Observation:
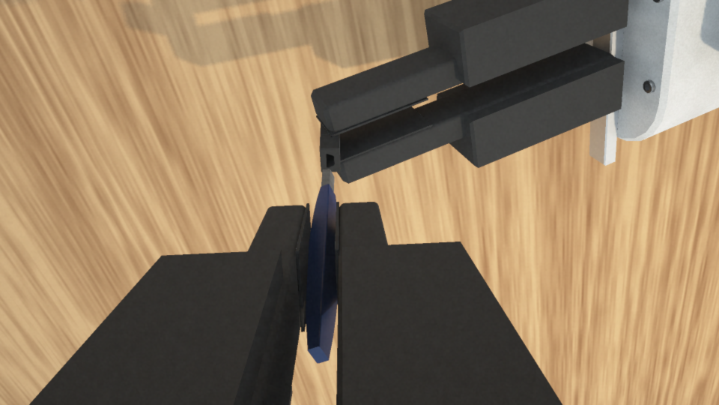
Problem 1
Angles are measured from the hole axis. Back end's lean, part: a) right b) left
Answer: b

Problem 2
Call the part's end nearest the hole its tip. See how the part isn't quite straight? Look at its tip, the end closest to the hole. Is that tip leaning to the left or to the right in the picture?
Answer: Right

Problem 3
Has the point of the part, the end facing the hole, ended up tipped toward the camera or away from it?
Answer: Toward the camera

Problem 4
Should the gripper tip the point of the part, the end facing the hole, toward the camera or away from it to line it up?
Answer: Away from it

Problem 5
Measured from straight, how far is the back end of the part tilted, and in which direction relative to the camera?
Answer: 3°, away from the camera

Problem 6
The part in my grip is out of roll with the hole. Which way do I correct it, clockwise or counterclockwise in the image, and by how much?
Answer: Clockwise, by 22°.

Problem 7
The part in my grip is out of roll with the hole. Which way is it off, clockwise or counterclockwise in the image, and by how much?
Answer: Counterclockwise, by 22°.

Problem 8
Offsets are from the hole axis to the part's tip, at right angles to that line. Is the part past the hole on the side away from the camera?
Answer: No

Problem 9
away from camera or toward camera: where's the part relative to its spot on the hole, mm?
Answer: toward camera, 4.0 mm
